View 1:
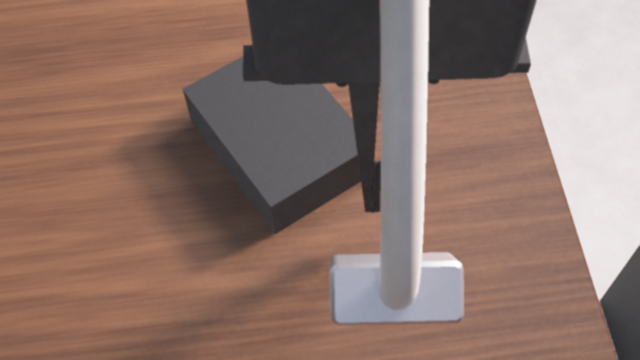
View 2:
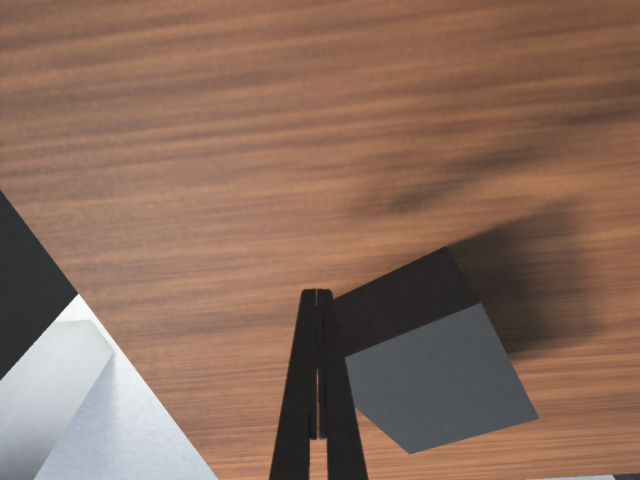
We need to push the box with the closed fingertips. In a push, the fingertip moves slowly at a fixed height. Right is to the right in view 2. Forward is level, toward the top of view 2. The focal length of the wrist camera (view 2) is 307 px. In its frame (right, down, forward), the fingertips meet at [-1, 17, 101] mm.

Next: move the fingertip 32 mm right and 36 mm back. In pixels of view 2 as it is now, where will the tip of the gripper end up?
[399, 358]

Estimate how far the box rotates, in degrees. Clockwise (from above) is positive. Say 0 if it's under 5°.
0

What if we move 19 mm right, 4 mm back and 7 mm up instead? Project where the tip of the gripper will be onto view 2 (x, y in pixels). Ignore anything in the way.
[376, 315]

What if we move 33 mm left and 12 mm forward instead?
[208, 266]

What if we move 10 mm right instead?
[346, 292]

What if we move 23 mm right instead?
[386, 292]

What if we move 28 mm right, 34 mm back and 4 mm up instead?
[391, 366]
